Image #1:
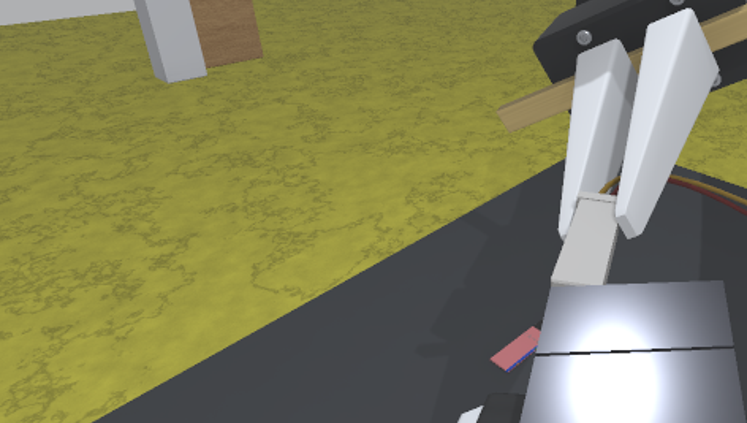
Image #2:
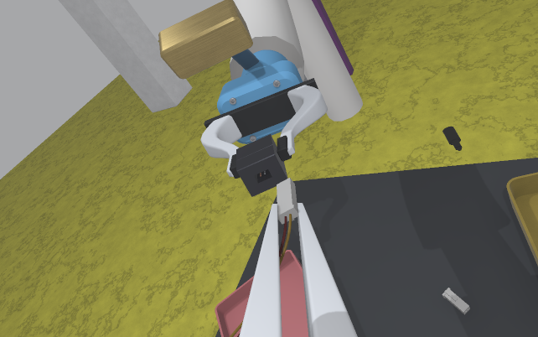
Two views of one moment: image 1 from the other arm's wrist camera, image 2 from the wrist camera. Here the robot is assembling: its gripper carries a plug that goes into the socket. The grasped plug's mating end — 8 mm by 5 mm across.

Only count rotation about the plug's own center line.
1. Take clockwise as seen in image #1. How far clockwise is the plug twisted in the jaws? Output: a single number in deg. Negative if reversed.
31
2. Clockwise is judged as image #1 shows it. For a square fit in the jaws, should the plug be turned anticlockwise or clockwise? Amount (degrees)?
Anticlockwise, 31°
